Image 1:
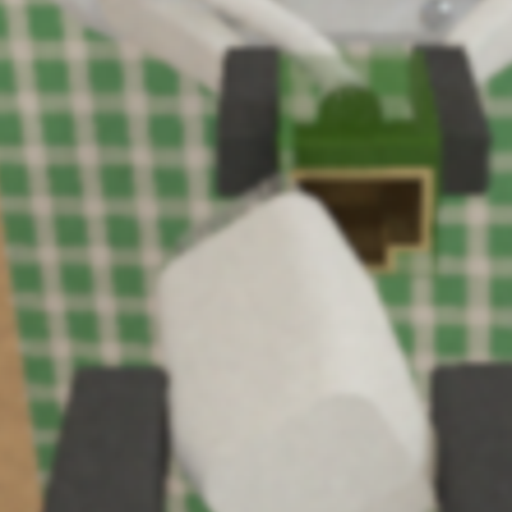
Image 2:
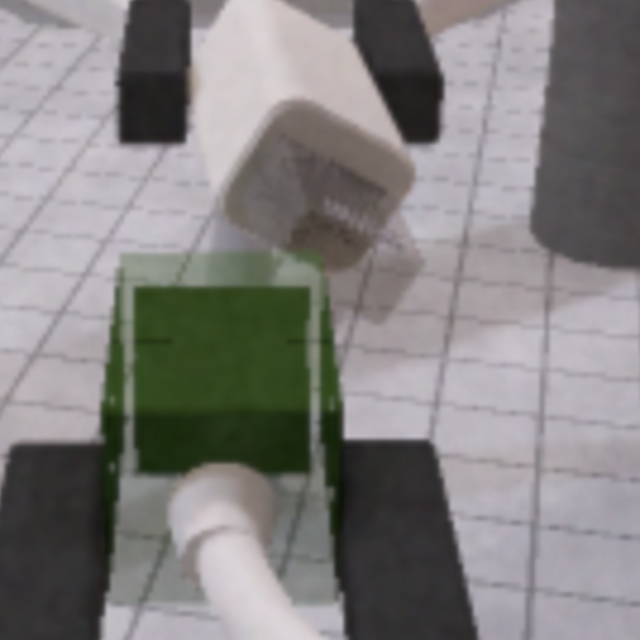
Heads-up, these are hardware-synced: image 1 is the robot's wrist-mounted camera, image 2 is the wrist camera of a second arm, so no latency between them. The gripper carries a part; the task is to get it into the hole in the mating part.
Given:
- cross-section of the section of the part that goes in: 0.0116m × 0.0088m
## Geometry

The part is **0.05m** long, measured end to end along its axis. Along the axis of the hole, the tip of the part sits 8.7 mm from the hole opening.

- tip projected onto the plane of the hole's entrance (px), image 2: [353, 313]
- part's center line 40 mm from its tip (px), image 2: [277, 86]
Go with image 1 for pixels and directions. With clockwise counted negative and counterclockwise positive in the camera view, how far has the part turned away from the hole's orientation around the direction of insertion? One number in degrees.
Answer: +31°
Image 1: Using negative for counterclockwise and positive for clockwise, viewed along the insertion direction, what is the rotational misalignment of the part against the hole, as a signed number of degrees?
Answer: -31°
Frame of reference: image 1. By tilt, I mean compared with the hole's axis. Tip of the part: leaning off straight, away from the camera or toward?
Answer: Away
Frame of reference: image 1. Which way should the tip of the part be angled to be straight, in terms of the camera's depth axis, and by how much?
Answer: Toward the camera, 4°
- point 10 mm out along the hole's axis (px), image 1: [363, 255]
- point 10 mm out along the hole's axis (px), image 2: [221, 285]
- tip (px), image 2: [346, 268]
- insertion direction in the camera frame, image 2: [0.00, 0.45, -0.89]
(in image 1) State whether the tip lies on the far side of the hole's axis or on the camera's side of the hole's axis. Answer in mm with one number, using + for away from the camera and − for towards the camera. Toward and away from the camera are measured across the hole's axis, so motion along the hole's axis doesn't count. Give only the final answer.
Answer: -2.1
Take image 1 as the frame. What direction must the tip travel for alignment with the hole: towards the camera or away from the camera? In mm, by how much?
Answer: away, 2.1 mm
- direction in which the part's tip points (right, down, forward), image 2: [0.11, 0.51, -0.85]
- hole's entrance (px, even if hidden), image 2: [221, 337]
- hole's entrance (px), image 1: [359, 211]
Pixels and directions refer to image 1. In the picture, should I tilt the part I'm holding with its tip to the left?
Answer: No
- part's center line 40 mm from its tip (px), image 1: [301, 425]
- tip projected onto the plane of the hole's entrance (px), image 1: [252, 193]
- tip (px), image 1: [250, 231]
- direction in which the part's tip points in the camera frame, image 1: [-0.10, -0.40, 0.91]
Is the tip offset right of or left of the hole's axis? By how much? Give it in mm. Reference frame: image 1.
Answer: left, 10.1 mm
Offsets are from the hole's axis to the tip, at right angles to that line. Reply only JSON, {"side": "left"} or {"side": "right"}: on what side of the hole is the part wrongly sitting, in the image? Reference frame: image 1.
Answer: {"side": "left"}
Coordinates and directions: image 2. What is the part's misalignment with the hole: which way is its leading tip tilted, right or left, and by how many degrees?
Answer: Right, 6 degrees
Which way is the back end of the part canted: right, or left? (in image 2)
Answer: It's canted left.
